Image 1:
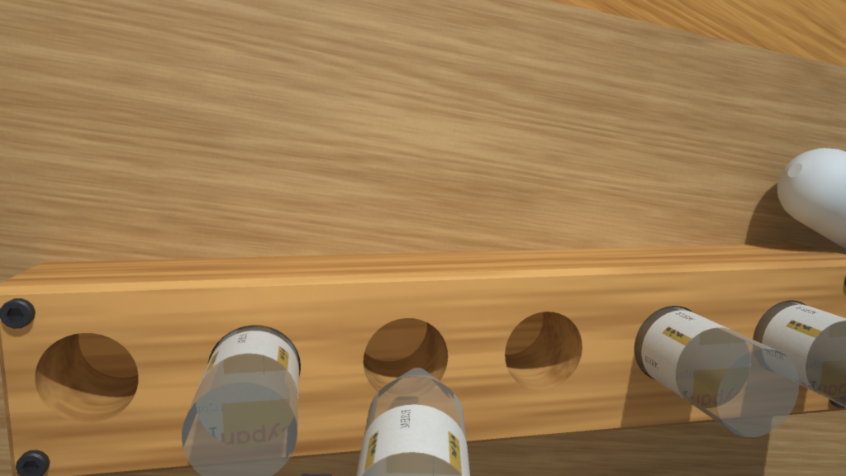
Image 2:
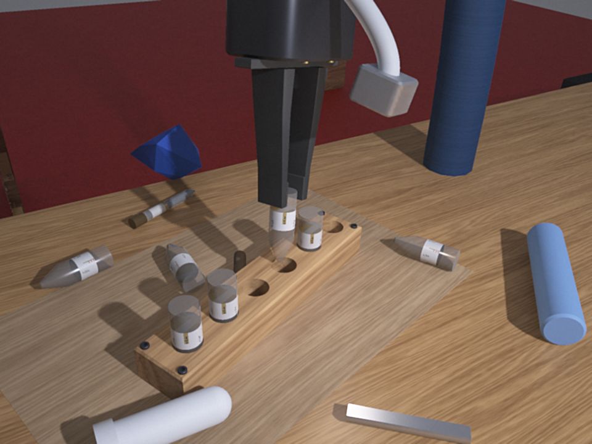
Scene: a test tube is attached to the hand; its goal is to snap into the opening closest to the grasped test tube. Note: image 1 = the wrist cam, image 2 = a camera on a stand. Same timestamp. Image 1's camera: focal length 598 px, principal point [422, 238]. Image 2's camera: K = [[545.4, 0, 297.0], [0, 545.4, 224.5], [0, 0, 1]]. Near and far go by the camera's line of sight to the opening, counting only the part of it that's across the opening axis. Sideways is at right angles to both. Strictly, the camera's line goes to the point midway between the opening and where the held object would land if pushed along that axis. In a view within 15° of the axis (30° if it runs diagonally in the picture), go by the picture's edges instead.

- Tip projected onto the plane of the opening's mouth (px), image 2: [279, 264]
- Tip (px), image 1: [417, 377]
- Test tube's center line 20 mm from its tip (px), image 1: [415, 423]
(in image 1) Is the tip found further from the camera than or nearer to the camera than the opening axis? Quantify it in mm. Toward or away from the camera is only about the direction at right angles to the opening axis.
3.5 mm further
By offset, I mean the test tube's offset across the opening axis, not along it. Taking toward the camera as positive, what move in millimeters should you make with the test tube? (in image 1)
3.5 mm
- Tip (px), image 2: [279, 260]
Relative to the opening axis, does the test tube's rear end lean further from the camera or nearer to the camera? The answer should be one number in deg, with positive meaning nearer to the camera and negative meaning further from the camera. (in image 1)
-0.7
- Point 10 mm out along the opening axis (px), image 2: [284, 255]
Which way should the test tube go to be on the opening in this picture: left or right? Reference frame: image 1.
left
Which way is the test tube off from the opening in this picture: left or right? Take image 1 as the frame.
right
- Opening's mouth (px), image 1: [406, 359]
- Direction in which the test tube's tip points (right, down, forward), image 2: [-0.07, 0.94, 0.34]
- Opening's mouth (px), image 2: [283, 264]
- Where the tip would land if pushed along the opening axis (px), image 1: [414, 370]
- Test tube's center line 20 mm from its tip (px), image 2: [281, 237]
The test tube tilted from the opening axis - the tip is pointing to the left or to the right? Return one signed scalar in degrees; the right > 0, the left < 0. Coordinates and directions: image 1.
13.1
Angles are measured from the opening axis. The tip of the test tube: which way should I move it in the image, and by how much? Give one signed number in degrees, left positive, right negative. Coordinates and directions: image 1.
13.1°
